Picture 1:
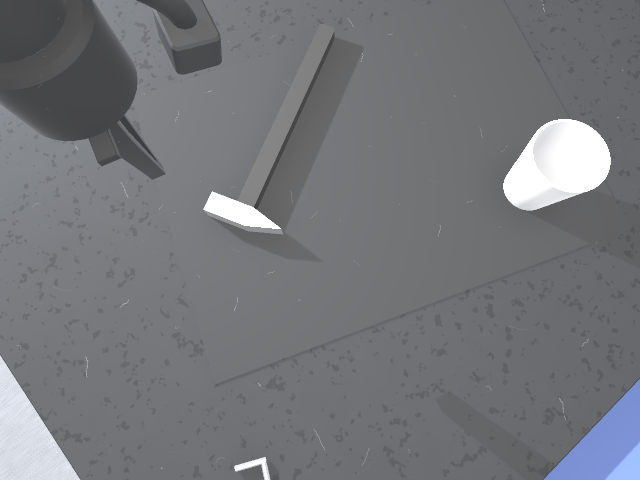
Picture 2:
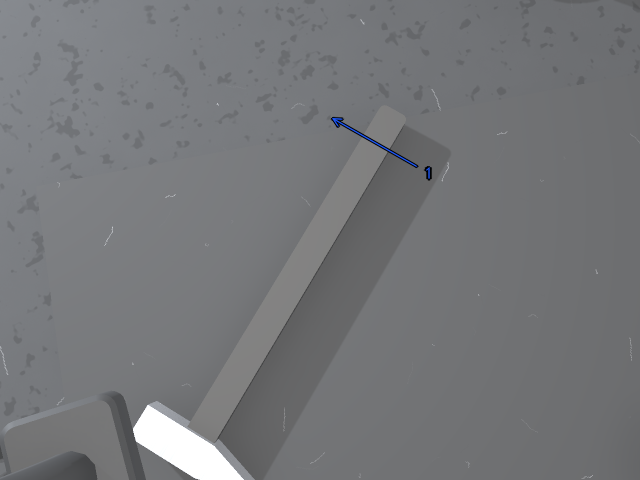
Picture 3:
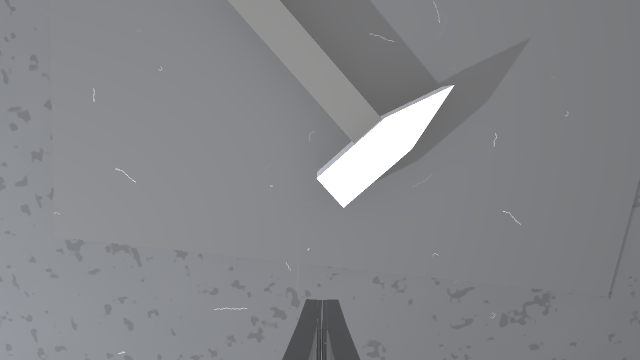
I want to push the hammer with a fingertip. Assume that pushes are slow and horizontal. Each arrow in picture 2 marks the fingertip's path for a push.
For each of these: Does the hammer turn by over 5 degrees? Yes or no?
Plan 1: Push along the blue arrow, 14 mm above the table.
Yes
